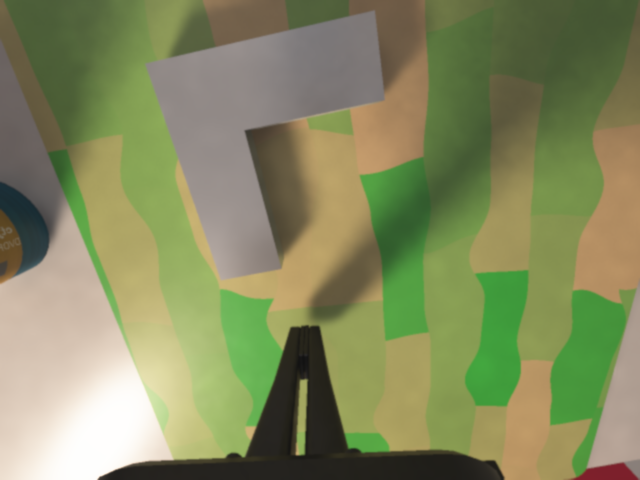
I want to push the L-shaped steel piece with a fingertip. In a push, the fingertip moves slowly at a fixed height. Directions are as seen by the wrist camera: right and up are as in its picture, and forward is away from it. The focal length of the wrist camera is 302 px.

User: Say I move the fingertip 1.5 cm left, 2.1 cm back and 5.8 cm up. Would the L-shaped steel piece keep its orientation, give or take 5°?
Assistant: Yes.
